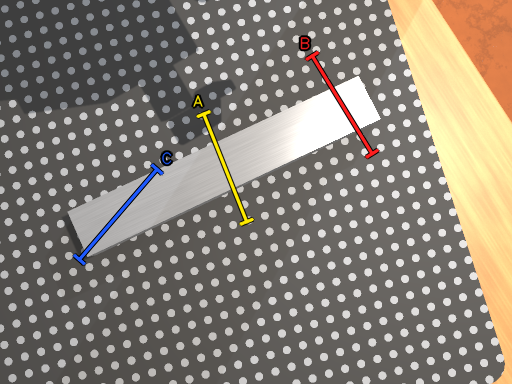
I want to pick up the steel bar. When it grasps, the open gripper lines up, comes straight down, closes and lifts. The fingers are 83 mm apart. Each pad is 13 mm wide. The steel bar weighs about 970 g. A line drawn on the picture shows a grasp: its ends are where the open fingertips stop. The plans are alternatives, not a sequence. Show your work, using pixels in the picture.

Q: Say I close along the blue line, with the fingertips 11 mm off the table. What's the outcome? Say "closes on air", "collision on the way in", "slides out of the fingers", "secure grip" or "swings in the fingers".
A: Open fingertips: (79, 259) and (156, 169)
Way in: a finger hits the steel bar at (157, 169).
Answer: collision on the way in

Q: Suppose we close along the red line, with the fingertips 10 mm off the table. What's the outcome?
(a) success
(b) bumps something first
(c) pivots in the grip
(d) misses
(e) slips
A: Open fingertips: (312, 55) and (372, 153)
Way in: clear.
The fingers overlap it by 6 mm from their tips.
Width at the pads: 34 mm
Once gripped, the pads press on it head-on.
Weight: about 970 g
Center of mass: (225, 166), 95 mm horizontally from the middle of where it's gripped
That's more twist than the pads can resist.
Answer: c
